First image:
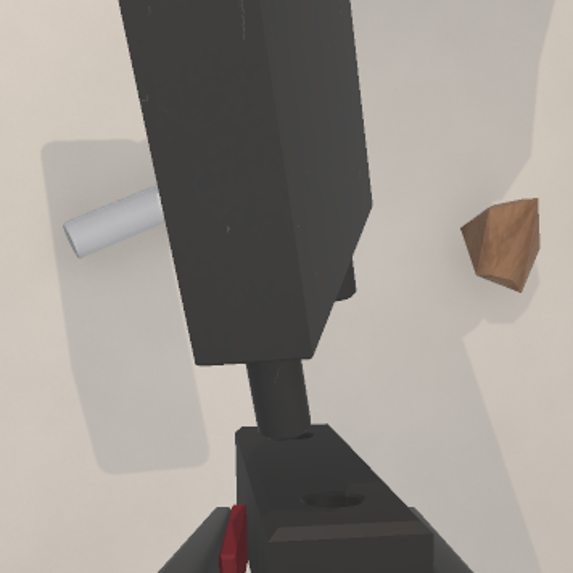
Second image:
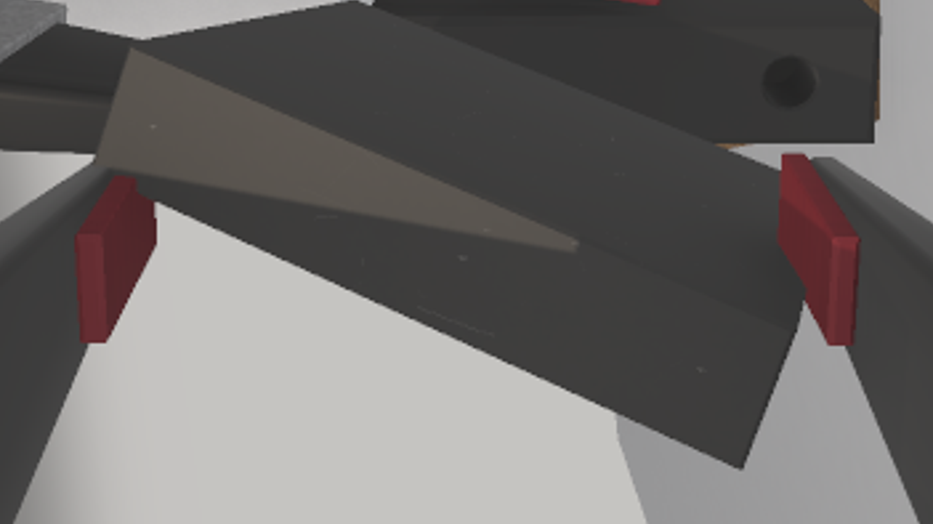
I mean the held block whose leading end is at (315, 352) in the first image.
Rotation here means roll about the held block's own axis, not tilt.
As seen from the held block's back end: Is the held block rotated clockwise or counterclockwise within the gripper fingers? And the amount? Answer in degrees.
Clockwise, 20 degrees

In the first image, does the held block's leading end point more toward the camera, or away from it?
Away

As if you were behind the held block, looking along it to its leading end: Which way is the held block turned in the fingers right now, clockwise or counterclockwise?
Clockwise
